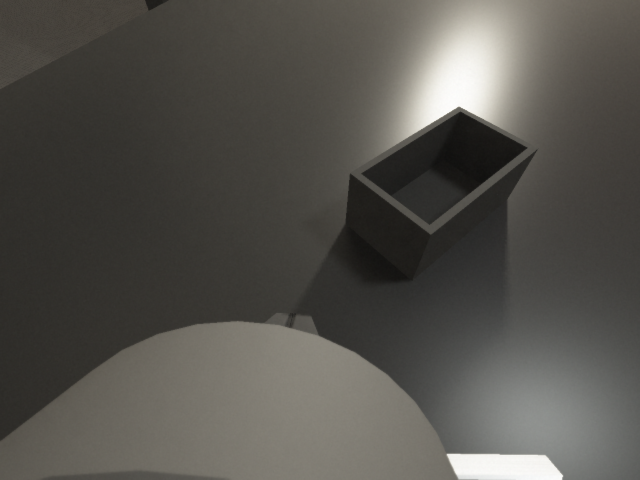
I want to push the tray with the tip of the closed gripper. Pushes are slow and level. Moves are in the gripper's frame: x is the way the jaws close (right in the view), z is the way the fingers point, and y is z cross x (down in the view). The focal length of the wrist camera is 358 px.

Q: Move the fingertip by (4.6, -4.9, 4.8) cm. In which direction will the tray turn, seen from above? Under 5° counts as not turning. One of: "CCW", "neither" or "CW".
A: CW
